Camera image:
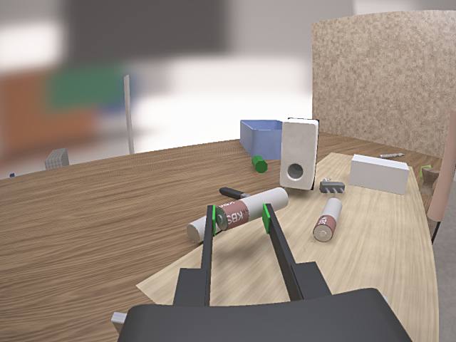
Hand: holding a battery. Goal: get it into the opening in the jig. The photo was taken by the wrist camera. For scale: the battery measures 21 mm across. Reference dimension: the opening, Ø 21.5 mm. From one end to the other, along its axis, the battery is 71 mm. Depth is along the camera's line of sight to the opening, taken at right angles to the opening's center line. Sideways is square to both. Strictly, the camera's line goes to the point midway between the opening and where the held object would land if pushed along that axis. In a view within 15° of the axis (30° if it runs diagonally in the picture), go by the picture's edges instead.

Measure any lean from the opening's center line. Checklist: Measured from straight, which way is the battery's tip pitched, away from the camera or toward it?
The tip is pitched 13° toward the camera.
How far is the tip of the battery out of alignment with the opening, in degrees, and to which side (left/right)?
28 degrees, right
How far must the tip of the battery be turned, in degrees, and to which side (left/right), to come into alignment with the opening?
28 degrees, left
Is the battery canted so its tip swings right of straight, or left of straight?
Right
